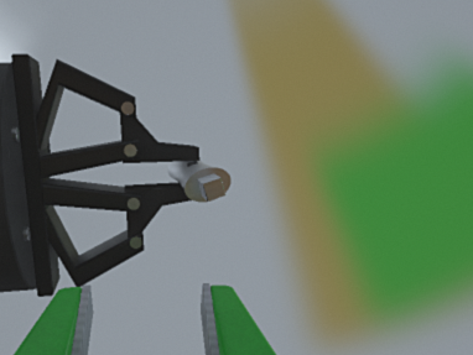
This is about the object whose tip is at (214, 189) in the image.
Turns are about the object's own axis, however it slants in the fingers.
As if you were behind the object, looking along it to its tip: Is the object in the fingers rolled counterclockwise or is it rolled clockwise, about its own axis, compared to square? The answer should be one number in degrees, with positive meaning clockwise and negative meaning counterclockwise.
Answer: 16
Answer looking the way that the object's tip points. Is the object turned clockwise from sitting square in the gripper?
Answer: Yes
